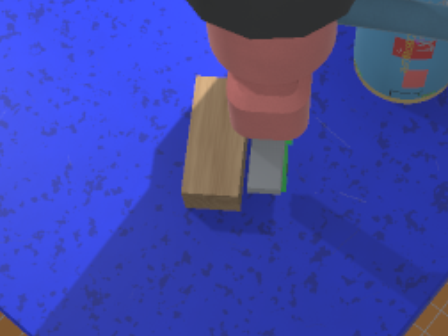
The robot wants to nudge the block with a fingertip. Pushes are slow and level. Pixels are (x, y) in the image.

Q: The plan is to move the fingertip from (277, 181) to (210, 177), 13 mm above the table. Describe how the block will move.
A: It slides, and turns clockwise by about 30° (seen from above).
